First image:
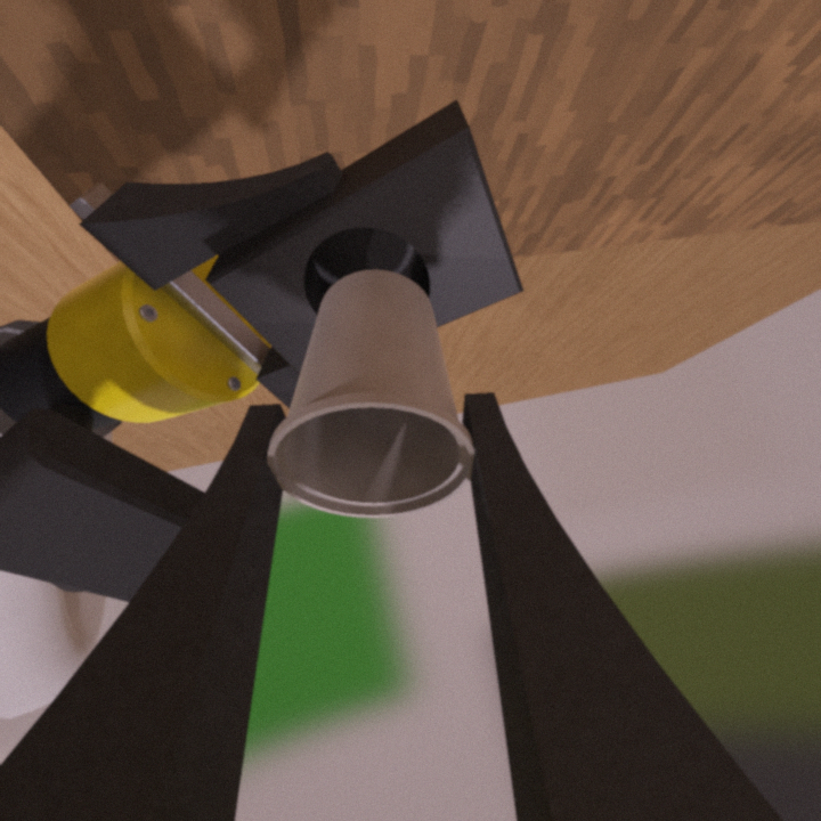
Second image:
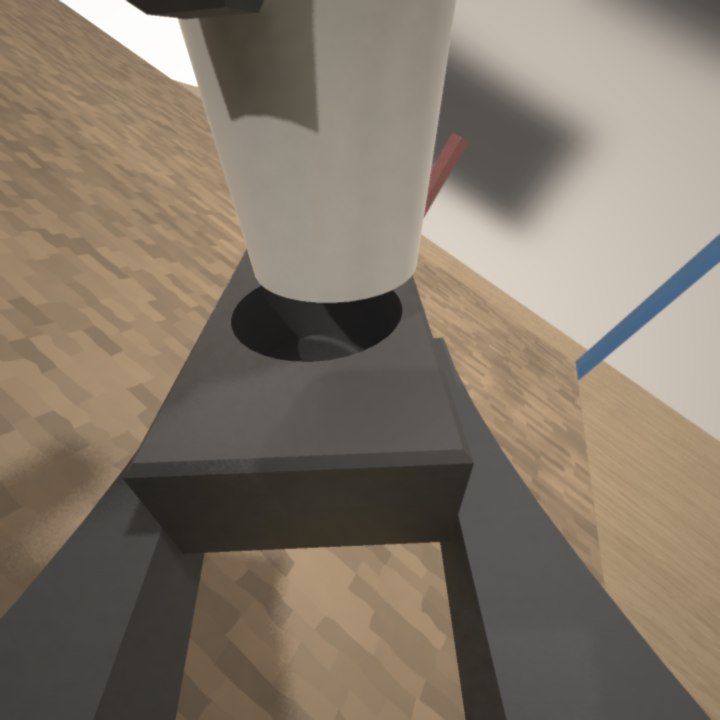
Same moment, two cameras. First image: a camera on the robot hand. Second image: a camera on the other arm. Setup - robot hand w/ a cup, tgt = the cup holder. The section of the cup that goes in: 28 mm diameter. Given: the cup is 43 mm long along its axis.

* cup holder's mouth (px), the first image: [367, 289]
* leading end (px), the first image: [377, 321]
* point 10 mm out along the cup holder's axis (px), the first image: [366, 313]
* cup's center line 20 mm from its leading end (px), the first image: [375, 378]
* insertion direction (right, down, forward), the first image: [-0.04, -0.76, 0.65]
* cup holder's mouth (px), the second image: [317, 307]
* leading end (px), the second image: [335, 261]
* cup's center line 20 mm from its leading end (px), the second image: [326, 125]
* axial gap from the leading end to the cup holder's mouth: 8.9 mm
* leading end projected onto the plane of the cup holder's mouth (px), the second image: [339, 305]
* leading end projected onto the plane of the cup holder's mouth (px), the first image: [377, 300]

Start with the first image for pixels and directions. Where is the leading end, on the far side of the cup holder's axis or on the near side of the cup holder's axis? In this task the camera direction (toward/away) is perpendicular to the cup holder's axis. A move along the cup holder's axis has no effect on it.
far side

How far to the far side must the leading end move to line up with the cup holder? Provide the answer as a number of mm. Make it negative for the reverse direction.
-3.1

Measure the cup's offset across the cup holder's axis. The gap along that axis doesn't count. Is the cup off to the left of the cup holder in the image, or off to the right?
It's off to the right.

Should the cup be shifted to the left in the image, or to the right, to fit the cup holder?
It should be shifted to the left.
